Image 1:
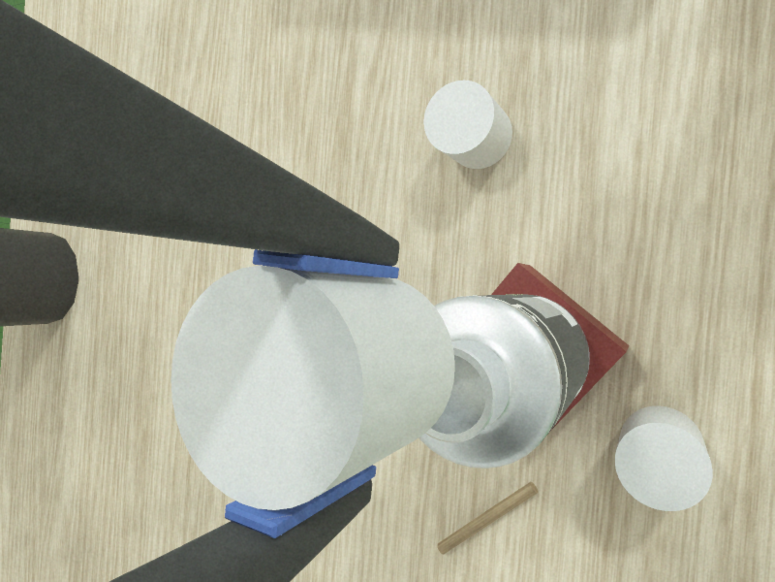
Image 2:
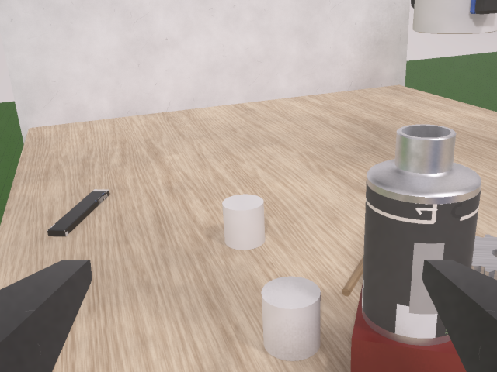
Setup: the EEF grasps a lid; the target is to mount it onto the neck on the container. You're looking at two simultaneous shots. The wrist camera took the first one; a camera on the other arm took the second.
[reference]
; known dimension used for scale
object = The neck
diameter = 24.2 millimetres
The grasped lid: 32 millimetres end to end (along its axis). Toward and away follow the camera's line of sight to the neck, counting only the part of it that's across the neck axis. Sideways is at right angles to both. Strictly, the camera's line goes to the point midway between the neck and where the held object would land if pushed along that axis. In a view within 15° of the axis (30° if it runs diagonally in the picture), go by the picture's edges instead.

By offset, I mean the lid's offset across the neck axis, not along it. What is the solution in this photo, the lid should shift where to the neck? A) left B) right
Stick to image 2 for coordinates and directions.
A
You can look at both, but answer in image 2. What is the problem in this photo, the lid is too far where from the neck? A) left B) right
B
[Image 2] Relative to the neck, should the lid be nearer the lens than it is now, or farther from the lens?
Farther
